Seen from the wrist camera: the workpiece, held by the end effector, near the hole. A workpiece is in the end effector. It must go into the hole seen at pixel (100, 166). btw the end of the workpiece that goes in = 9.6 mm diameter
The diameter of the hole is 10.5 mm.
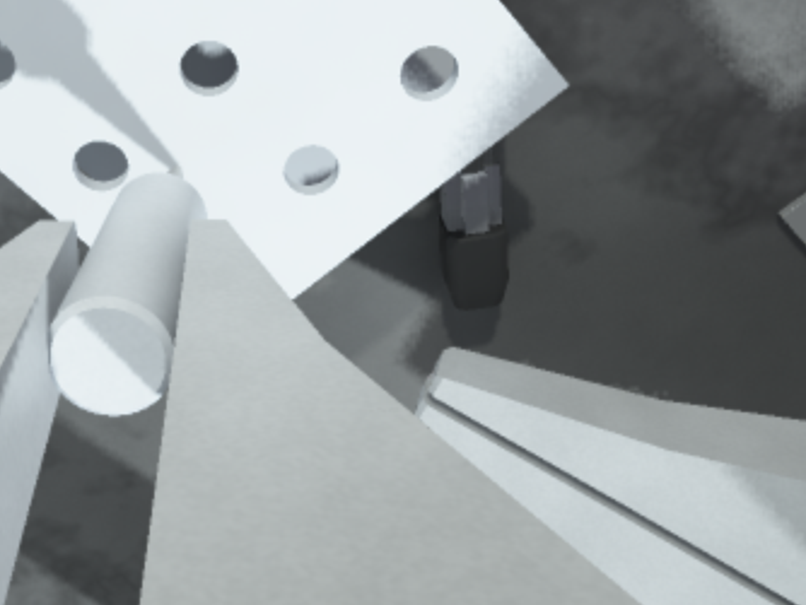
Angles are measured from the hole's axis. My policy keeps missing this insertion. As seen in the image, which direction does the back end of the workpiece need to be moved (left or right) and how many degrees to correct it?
Right, 6 degrees

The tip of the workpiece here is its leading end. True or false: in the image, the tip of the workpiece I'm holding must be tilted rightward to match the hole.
False

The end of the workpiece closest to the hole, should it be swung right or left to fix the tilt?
It should be swung left.

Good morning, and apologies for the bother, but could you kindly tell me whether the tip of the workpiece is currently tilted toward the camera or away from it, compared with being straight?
Away

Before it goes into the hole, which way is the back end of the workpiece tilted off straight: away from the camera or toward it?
The back end is tilted 9° toward the camera.

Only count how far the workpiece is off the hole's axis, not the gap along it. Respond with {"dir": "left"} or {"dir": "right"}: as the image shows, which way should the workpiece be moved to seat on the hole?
{"dir": "left"}

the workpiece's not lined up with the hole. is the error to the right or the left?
to the right

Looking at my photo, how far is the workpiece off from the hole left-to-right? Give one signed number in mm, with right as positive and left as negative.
+14 mm
